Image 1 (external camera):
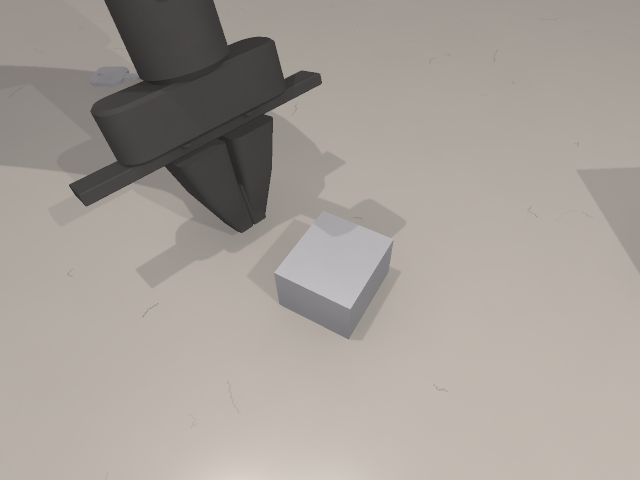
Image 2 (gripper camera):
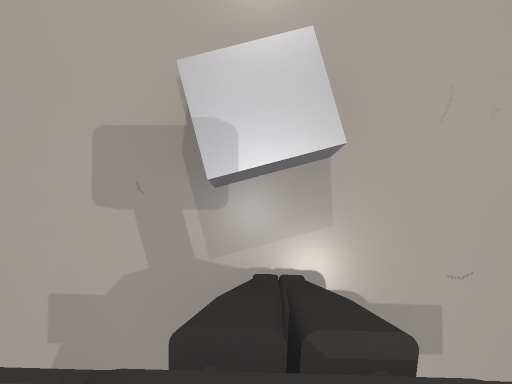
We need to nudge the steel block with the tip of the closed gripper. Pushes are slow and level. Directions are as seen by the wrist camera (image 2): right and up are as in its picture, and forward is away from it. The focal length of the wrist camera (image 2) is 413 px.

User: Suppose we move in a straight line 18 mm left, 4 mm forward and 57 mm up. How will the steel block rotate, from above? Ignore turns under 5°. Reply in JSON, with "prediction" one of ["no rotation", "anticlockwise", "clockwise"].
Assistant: {"prediction": "clockwise"}

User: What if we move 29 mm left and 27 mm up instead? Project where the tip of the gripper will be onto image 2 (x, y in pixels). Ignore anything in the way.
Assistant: [193, 219]

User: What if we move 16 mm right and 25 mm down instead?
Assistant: [323, 373]
